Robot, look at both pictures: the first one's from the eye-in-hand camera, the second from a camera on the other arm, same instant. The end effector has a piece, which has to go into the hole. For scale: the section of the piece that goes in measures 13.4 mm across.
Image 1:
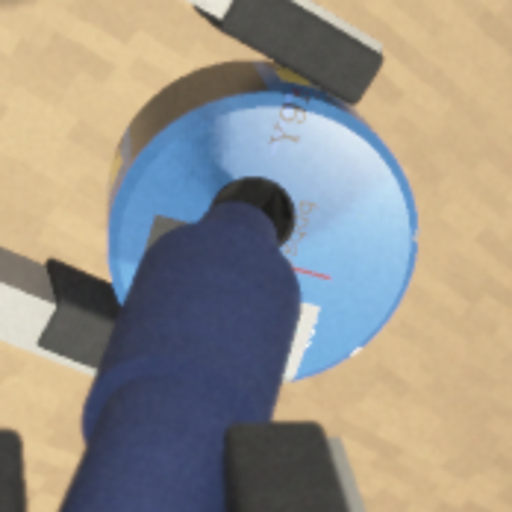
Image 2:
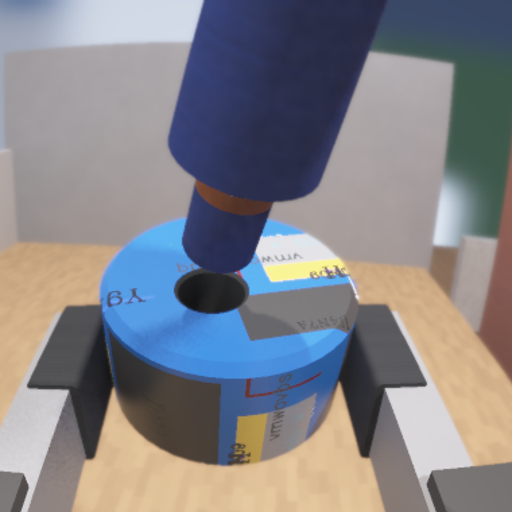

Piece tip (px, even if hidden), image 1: [236, 237]
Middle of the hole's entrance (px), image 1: [251, 218]
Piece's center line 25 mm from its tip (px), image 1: [212, 311]
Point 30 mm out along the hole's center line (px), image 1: [275, 286]
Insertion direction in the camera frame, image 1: [-0.04, -0.51, 0.86]
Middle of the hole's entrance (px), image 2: [211, 289]
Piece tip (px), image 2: [217, 247]
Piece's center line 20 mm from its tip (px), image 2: [244, 157]
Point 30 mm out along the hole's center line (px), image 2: [215, 150]
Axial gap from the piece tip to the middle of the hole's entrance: 13 mm
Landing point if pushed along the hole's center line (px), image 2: [215, 302]
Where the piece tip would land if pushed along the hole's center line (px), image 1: [229, 211]

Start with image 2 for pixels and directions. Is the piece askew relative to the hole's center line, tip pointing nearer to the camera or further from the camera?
Further

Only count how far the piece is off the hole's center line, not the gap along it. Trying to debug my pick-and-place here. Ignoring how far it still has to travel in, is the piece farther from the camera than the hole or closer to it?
Closer

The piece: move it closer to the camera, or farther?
Farther

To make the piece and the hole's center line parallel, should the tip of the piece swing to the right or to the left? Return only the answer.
Right

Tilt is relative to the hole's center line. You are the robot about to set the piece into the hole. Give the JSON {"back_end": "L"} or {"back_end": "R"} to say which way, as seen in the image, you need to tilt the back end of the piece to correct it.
{"back_end": "L"}
